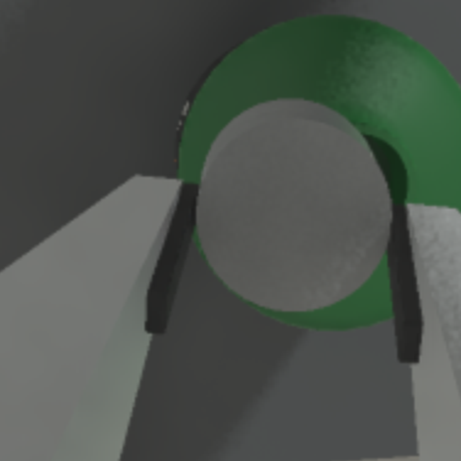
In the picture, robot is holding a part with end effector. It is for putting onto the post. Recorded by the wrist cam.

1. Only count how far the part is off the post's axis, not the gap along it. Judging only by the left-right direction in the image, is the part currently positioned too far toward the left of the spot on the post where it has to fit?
Yes

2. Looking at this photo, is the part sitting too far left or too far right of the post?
It's sitting too far left.

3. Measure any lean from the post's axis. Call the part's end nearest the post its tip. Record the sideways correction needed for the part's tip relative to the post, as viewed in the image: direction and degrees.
Left, 5°

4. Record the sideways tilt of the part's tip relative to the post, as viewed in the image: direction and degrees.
Right, 5°

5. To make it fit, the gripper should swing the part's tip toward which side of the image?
Left

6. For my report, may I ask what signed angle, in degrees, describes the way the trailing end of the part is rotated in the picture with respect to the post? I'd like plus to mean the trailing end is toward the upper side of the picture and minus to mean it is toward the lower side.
-10°

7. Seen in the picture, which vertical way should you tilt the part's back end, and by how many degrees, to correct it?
Up, 10°

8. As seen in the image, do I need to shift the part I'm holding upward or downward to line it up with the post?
downward

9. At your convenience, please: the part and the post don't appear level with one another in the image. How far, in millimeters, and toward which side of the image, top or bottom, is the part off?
Toward the top, 3 mm
